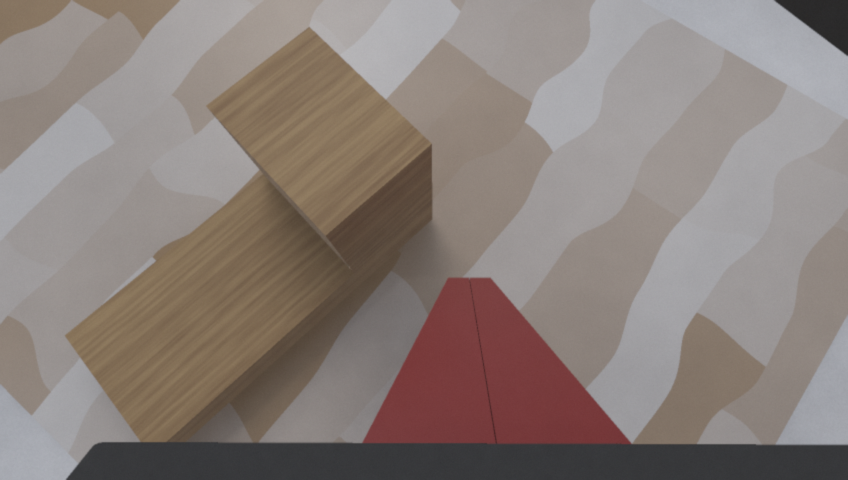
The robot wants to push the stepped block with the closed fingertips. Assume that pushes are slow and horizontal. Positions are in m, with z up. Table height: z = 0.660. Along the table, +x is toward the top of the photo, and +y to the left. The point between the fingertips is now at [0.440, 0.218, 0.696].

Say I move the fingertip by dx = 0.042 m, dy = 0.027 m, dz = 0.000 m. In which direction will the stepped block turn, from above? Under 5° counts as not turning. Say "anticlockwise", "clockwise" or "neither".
anticlockwise

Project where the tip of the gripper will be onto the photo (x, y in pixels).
[377, 168]

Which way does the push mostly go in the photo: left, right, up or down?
up

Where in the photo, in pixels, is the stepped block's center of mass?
[291, 227]

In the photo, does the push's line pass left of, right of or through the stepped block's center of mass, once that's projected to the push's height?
Right of it
